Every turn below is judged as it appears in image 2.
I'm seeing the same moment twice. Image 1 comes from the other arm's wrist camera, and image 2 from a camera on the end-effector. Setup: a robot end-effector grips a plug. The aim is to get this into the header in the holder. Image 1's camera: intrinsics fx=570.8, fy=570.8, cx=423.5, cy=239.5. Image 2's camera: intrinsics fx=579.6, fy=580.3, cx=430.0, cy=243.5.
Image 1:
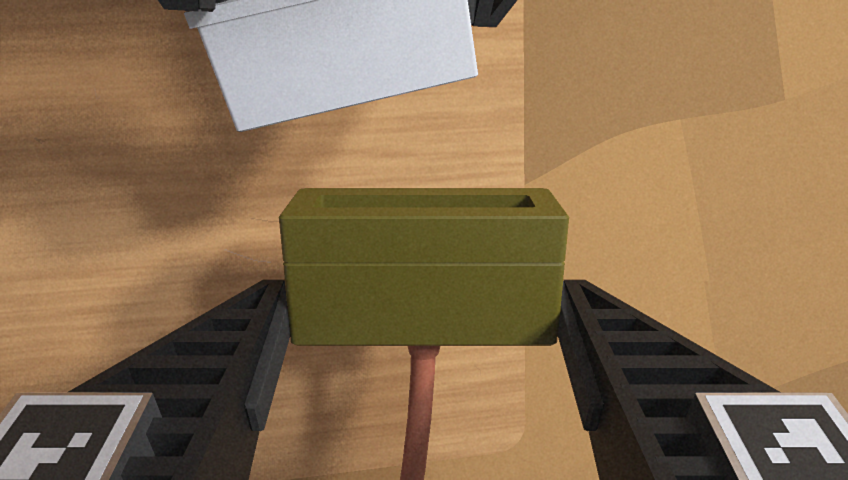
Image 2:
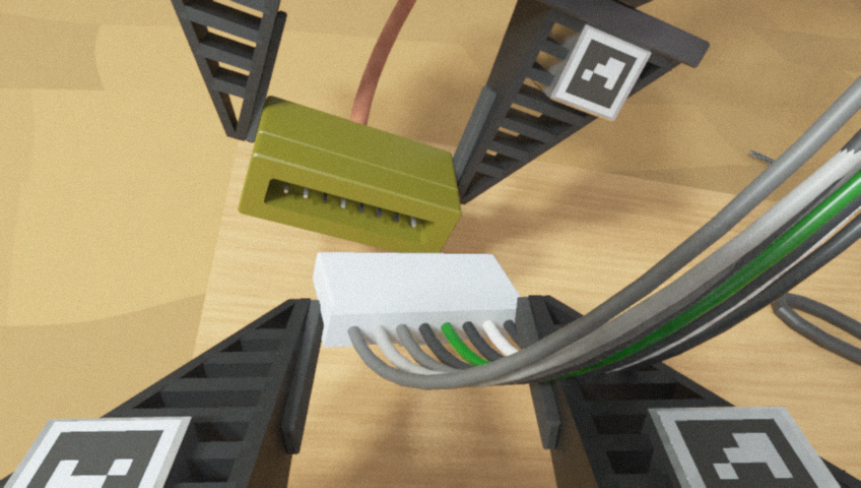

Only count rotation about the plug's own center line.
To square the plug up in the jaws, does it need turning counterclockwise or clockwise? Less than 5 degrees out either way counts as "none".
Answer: Counterclockwise
